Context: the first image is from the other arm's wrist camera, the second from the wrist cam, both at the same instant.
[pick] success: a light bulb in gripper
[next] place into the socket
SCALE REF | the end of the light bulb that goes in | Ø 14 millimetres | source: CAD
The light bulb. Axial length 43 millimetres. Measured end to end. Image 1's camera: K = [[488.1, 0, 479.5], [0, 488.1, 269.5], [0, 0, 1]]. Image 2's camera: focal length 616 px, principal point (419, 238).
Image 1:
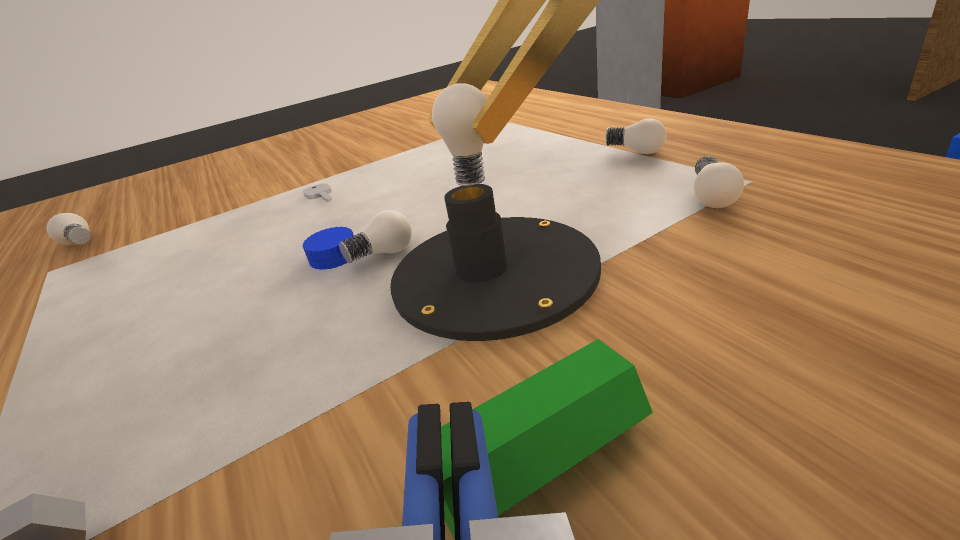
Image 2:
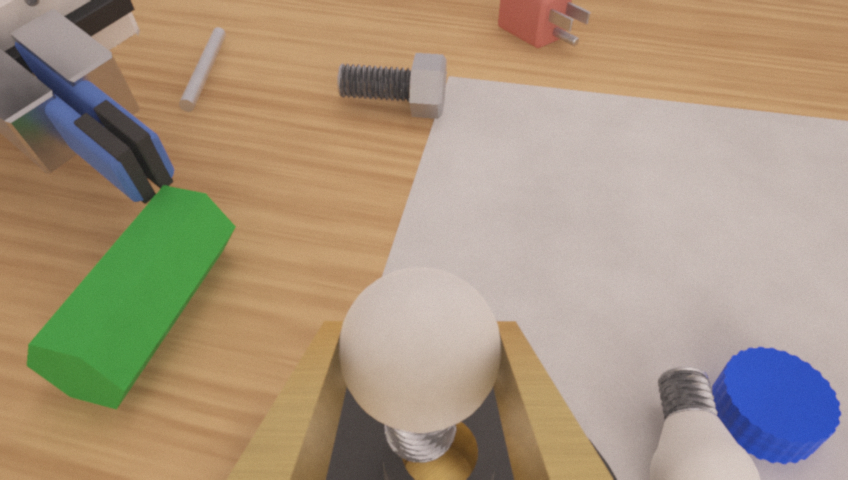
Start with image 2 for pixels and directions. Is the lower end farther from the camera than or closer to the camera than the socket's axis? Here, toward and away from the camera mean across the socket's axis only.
farther

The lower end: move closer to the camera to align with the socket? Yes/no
yes

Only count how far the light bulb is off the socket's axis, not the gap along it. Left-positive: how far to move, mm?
-4.0 mm

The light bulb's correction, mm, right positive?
4.0 mm

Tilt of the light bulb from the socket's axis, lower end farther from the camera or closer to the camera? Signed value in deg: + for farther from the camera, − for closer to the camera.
3

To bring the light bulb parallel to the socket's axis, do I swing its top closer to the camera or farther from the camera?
farther
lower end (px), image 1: (470, 181)
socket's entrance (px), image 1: (468, 193)
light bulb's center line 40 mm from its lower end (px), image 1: (458, 90)
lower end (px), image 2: (420, 429)
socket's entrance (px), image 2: (439, 450)
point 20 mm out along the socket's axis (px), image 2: (442, 399)
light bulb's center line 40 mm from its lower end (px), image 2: (420, 311)
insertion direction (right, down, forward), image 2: [0.00, 0.70, 0.72]
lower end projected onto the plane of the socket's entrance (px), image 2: (420, 446)
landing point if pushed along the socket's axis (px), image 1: (472, 195)

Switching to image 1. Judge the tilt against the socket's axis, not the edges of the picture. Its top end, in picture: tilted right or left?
right

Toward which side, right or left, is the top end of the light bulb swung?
right

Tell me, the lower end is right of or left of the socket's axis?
right

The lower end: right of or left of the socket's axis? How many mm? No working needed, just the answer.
right, 2.0 mm

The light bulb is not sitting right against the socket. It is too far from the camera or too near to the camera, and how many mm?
Too near to the camera, by 3.5 mm.
